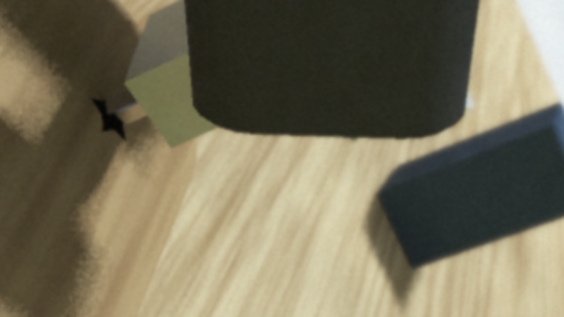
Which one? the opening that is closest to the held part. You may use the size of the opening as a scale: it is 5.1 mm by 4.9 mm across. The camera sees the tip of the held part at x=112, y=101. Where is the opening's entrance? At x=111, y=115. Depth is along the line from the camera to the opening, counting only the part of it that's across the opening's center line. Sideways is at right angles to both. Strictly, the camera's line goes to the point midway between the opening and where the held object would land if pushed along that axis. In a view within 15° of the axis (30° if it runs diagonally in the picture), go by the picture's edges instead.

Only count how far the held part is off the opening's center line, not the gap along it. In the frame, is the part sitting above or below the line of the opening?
Above
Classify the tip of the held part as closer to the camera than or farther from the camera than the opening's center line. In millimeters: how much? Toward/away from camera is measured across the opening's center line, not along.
closer, 0.3 mm
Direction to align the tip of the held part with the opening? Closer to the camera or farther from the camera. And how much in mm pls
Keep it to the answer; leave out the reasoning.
farther, 0.3 mm
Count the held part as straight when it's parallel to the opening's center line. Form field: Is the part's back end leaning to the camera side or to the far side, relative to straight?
The back end leans 7° to the far side.
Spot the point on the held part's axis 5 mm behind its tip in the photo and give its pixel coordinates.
x=160, y=79
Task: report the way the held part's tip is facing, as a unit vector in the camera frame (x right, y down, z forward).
[-0.90, 0.34, 0.27]
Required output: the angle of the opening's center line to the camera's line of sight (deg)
57°
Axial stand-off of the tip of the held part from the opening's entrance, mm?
1.0 mm
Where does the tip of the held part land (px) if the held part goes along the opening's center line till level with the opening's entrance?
x=104, y=105
